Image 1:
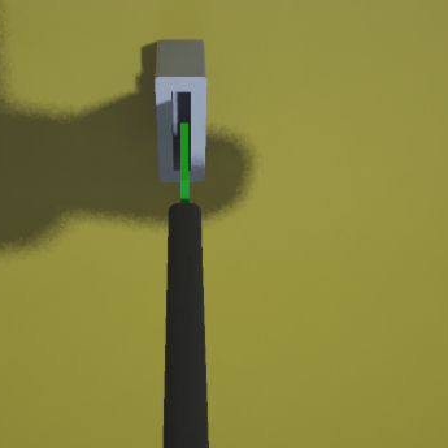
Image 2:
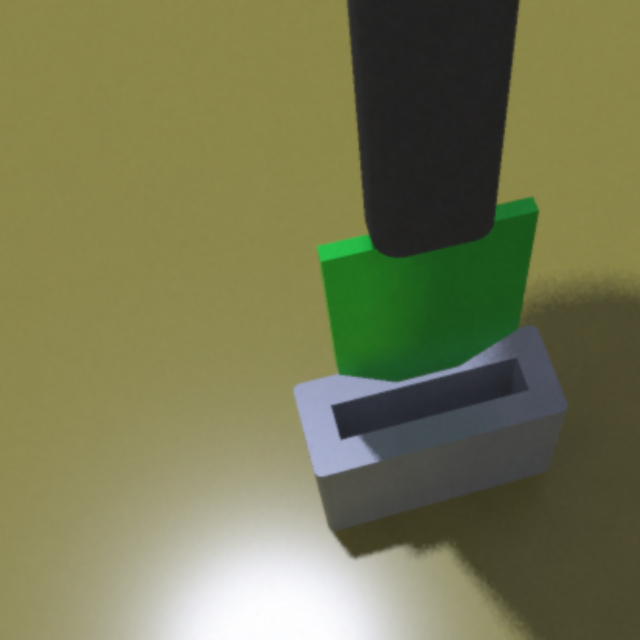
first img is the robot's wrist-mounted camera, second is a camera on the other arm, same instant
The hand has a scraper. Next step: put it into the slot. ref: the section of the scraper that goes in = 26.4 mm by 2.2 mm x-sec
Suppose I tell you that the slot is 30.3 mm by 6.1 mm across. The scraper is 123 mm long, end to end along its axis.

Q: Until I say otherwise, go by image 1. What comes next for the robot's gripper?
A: It's lined up and straight, so guide it straight in.
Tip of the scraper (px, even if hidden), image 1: (184, 144)
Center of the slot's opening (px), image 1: (181, 133)
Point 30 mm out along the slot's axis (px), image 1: (181, 189)
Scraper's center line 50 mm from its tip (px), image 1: (184, 253)
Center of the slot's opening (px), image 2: (430, 397)
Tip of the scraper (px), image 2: (427, 371)
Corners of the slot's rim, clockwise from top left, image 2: (330, 405), (516, 357), (529, 390), (340, 440)
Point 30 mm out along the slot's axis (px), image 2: (433, 294)
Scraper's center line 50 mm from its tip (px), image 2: (430, 148)
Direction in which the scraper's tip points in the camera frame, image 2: [-0.04, 0.46, 0.89]
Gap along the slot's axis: 7 mm
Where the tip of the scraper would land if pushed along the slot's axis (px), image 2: (426, 393)
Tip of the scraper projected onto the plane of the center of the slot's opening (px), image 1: (184, 132)
